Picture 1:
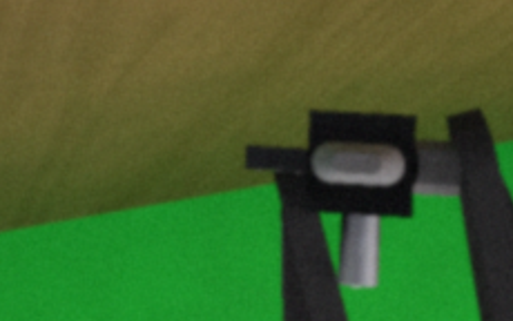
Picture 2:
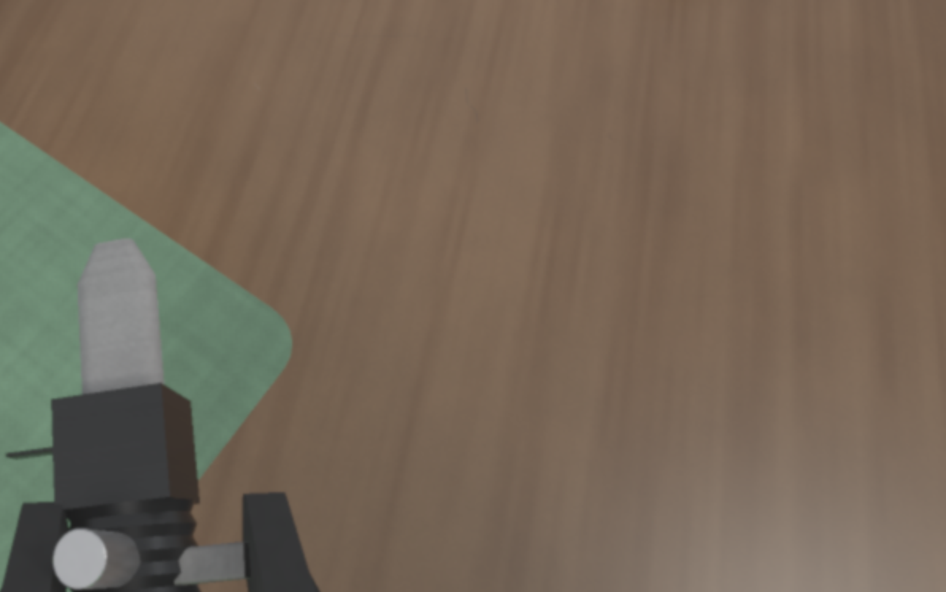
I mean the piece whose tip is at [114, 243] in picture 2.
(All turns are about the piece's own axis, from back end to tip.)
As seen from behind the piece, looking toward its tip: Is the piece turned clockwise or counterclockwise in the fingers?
Counterclockwise
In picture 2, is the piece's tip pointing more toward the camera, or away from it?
Away
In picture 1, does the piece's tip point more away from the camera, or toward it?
Toward
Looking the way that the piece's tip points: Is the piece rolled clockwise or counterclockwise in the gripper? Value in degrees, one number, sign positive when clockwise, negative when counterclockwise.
-18
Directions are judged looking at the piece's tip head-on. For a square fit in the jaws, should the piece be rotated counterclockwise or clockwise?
Counterclockwise
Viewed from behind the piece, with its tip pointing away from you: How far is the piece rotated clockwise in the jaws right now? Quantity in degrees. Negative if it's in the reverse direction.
-18
